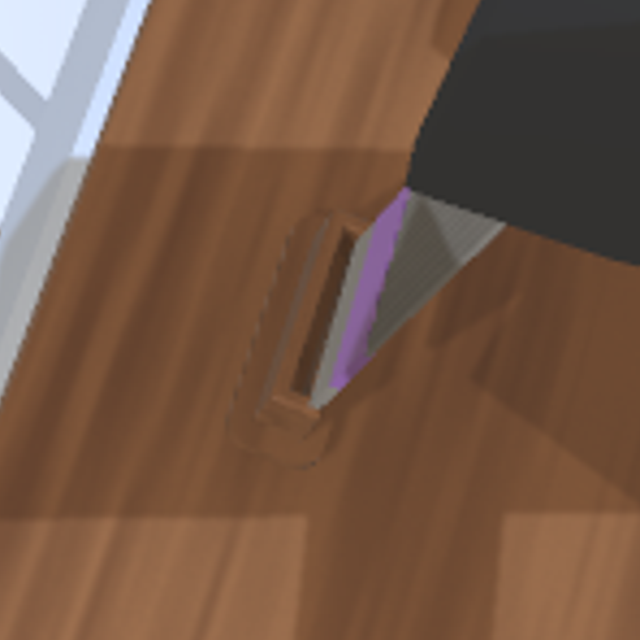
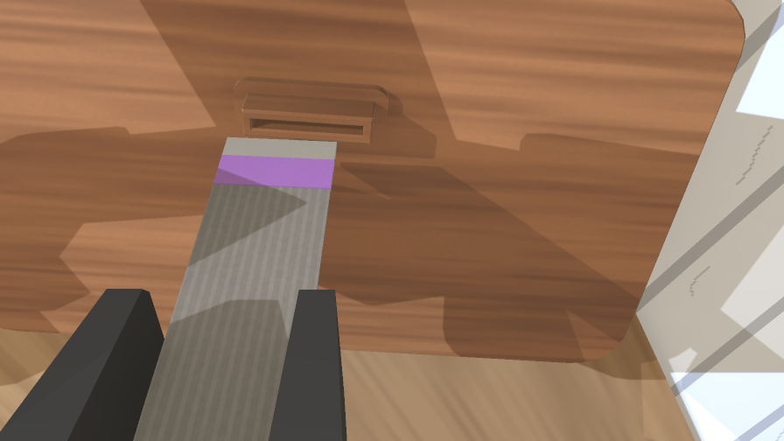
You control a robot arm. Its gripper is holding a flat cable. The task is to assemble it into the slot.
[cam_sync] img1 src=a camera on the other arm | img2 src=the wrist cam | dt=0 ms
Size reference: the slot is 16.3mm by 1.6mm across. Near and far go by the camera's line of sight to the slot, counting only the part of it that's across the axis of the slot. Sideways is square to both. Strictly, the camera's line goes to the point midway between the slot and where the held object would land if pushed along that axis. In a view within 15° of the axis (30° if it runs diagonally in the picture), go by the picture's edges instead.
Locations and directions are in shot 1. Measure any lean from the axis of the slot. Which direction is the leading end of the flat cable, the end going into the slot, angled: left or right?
left
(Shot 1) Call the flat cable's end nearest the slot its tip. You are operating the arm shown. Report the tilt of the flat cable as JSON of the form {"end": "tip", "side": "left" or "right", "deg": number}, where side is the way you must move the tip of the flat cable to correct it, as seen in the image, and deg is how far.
{"end": "tip", "side": "right", "deg": 4}
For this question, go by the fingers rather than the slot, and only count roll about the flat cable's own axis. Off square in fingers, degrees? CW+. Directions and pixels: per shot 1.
+3°
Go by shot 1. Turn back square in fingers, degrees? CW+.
-3°
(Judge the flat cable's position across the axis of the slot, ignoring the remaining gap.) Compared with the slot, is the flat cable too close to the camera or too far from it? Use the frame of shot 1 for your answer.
Too close
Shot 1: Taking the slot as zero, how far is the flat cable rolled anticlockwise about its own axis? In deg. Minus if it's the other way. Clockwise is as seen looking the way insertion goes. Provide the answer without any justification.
2
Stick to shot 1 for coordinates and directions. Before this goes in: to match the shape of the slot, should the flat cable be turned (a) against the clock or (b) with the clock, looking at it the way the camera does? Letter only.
b
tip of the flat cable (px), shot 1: [337, 325]
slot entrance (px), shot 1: [328, 309]
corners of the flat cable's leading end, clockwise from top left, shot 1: [355, 242], [365, 246], [319, 409], [308, 405]
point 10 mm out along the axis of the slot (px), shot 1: [373, 249]
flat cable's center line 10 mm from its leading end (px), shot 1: [391, 269]
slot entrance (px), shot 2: [307, 128]
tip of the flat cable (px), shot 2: [282, 142]
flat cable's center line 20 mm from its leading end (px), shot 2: [260, 241]
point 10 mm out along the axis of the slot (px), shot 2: [299, 168]
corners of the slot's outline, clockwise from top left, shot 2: [251, 119], [363, 127], [362, 136], [252, 128]
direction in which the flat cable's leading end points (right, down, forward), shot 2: [0.03, -0.69, 0.72]
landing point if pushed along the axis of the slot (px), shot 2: [285, 129]
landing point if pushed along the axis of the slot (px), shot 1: [323, 344]
